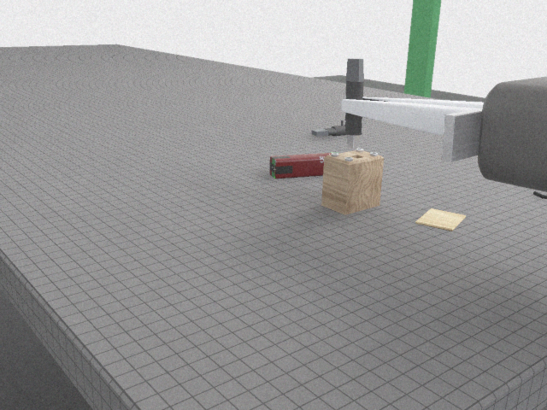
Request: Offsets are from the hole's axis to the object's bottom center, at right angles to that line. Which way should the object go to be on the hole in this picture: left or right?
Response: right
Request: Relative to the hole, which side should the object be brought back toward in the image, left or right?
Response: Right
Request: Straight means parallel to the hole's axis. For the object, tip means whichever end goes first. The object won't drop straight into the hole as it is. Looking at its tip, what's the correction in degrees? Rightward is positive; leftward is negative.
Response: -2°
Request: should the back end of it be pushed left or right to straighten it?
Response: right
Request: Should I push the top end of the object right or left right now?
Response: Right
